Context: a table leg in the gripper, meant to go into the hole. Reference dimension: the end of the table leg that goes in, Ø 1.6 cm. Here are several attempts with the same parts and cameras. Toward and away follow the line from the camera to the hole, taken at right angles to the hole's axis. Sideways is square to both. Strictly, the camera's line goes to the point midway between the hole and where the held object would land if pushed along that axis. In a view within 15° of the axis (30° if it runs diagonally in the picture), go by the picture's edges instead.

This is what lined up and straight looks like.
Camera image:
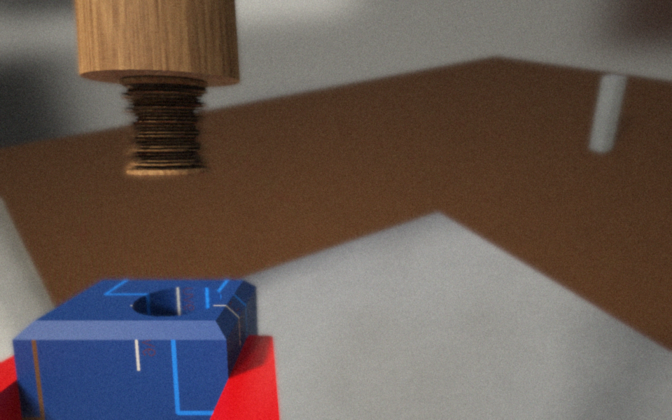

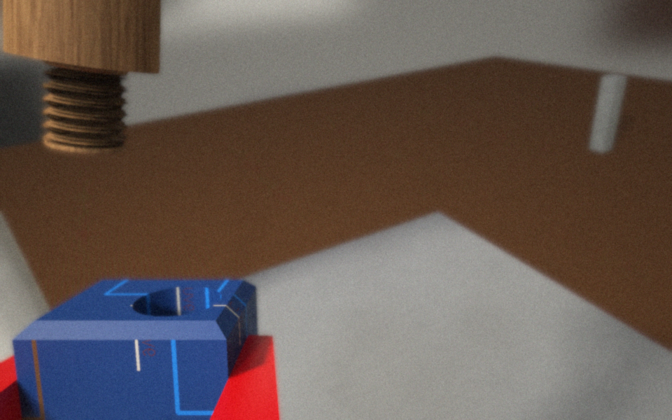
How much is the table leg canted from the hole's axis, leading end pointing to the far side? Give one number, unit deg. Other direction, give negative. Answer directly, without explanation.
10
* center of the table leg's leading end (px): (86, 147)

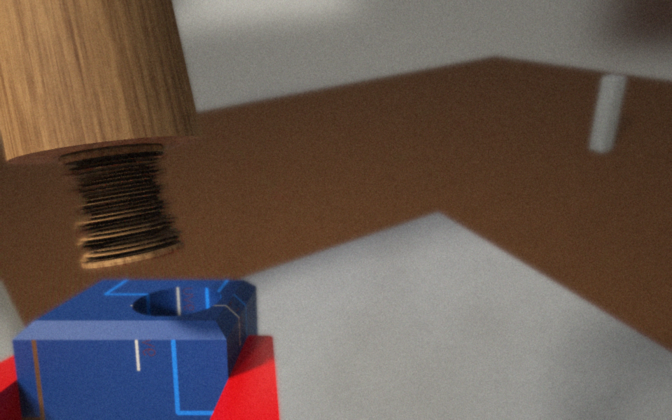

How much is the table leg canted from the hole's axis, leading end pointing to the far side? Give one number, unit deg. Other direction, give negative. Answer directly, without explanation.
-6
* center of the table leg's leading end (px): (136, 257)

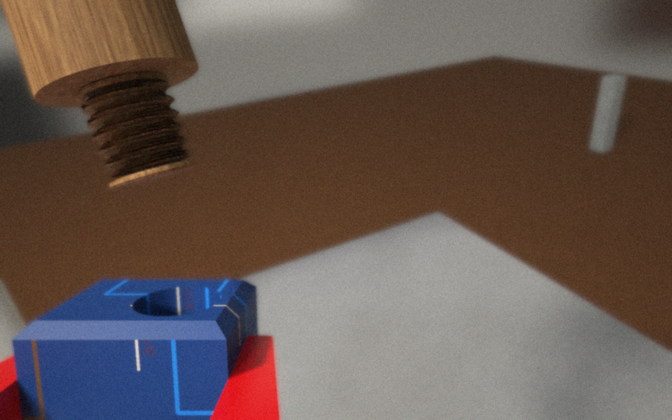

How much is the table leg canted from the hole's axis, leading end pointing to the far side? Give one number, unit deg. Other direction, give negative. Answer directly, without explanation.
-7
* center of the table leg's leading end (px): (155, 177)

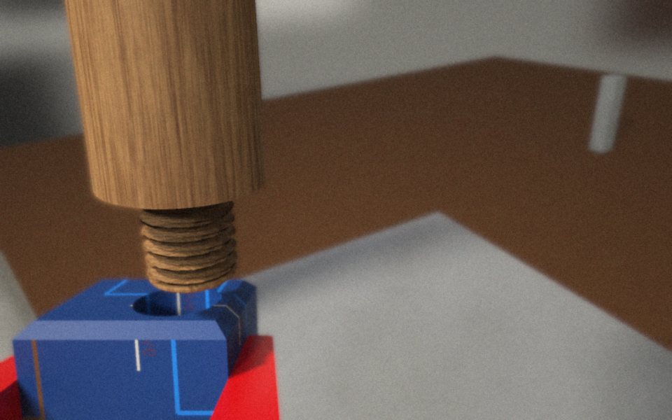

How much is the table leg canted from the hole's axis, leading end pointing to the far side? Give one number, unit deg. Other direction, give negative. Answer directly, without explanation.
11
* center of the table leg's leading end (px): (194, 272)

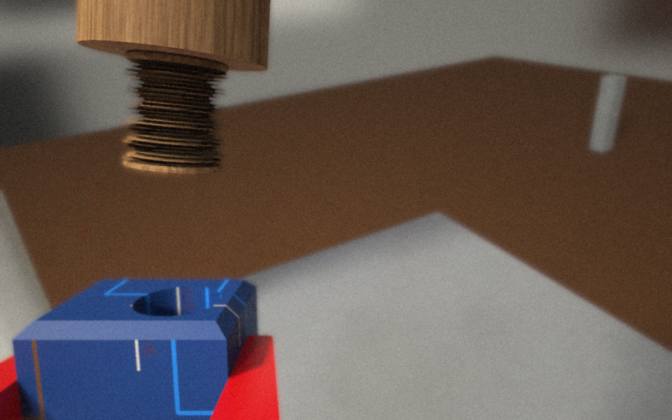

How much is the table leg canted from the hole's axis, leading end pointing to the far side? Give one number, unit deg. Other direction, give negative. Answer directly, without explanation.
4
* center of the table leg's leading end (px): (174, 169)
